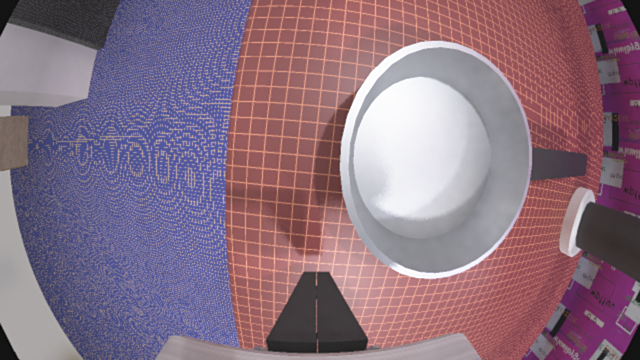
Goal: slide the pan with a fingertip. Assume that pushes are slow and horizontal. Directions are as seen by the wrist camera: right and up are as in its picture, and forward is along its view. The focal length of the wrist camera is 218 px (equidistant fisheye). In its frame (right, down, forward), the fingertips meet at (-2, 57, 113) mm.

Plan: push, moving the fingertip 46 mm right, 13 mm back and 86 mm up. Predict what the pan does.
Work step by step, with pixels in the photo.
The push goes from (316, 281) to (407, 122).
In the photo, it goes mostly up.
The center of mass is at (459, 161). Projected to the push's height, it's at (466, 162).
The push's line passes left of the center of mass.
Pushing up, left of the center of mass, turns it clockwise.
Answer: It slides, and turns clockwise by about 40° (seen from above).
